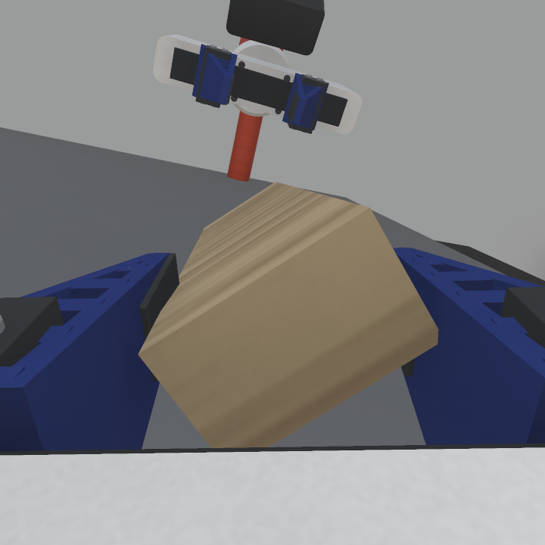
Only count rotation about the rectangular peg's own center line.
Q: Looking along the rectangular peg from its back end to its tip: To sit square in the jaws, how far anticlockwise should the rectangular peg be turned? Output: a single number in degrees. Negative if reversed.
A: -30.8
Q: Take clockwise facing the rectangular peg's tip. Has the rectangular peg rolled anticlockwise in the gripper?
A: no
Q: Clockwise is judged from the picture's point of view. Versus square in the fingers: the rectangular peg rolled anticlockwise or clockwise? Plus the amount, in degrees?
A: anticlockwise, 30.8 degrees
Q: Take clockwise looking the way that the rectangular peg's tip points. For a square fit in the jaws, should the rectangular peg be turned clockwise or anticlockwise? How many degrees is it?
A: clockwise, 30.8 degrees
